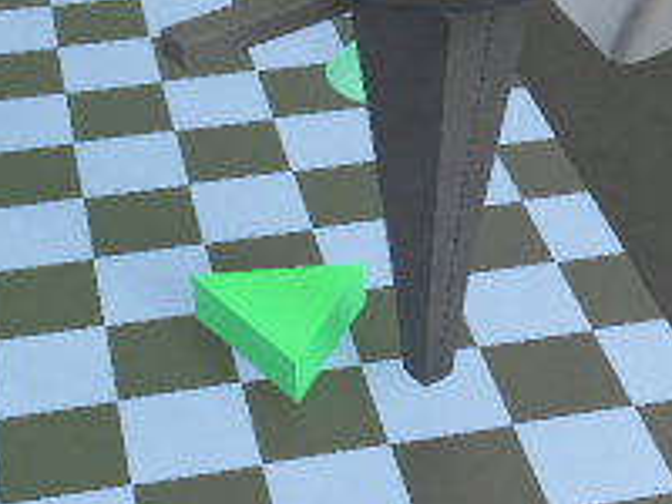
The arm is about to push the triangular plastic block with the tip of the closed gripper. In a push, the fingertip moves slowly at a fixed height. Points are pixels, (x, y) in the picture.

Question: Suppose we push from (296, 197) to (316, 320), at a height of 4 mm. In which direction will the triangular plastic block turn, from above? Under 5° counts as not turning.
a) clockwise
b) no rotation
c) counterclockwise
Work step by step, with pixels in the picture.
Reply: In the picture, it goes mostly down.
The center of mass is at (285, 319). Projected to the push's height, it's at (285, 326).
The push's line passes right of the center of mass.
Pushing down, right of the center of mass, turns it clockwise.
Answer: a
